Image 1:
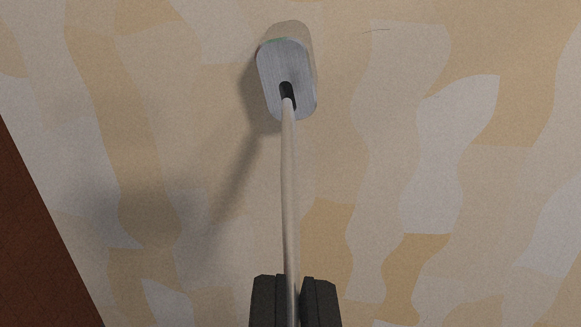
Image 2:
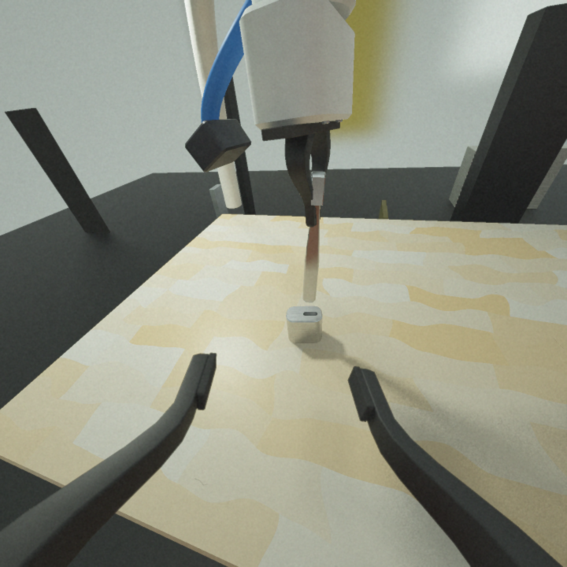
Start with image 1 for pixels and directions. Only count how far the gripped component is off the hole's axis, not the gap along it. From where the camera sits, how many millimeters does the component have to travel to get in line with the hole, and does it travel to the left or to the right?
1 mm, to the left
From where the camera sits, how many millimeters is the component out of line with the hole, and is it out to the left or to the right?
1 mm, to the right
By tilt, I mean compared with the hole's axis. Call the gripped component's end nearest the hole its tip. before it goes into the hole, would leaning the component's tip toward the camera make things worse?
yes
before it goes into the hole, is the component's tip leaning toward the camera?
yes
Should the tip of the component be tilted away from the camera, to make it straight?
Yes
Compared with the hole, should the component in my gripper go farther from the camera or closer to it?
It should go farther from the camera.
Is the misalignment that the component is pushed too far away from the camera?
No
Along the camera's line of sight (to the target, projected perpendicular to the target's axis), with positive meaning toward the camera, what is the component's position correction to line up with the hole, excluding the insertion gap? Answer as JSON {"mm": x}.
{"mm": -2}
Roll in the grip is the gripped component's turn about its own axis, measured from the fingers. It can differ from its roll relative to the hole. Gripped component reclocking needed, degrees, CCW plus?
-19.4°
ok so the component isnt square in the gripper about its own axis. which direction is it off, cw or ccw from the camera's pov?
ccw
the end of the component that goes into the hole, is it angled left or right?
left
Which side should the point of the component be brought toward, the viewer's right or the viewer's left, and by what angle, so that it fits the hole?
The viewer's right, 5.2°
